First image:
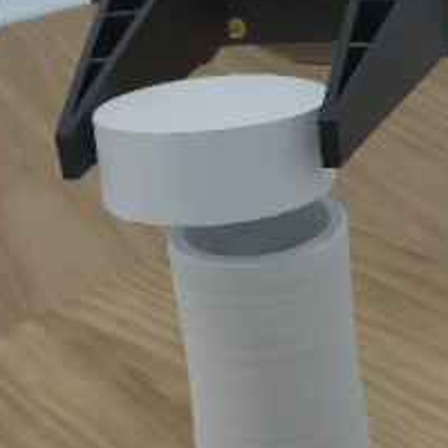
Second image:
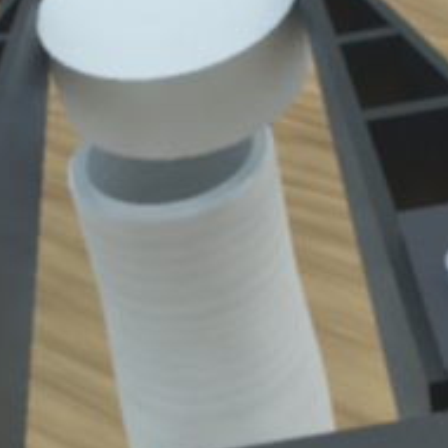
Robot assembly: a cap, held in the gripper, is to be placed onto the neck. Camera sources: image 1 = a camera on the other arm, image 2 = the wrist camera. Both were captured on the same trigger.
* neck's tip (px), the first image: [256, 222]
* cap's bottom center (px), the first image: [218, 186]
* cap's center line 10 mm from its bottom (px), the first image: [213, 122]
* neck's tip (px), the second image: [169, 150]
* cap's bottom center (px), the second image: [185, 74]
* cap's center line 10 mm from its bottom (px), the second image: [171, 15]
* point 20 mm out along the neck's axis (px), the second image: [141, 25]
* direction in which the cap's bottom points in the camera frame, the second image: [0.16, 0.81, 0.57]
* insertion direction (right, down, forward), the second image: [0.15, 0.86, 0.48]
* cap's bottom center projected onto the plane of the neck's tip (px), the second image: [196, 124]
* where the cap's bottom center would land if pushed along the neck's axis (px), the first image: [225, 237]
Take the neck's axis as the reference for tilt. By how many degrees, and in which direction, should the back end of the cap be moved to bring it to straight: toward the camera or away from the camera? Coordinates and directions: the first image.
5°, toward the camera
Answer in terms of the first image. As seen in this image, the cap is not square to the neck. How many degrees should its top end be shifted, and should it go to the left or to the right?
2 degrees, to the left
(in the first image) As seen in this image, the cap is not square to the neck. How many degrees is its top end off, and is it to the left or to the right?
2 degrees, to the right
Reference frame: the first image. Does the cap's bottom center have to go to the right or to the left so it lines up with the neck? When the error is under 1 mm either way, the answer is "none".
right
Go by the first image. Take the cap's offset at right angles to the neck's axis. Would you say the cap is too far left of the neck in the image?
Yes
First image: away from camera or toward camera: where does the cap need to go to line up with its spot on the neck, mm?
away from camera, 4 mm
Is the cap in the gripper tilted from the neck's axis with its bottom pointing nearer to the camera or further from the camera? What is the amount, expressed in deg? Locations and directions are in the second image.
further, 5 degrees
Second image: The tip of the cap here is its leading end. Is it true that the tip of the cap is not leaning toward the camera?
Yes
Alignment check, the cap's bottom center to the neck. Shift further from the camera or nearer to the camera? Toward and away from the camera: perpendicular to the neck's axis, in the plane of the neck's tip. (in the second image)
nearer
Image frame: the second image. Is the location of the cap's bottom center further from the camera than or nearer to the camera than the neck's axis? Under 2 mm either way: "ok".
further
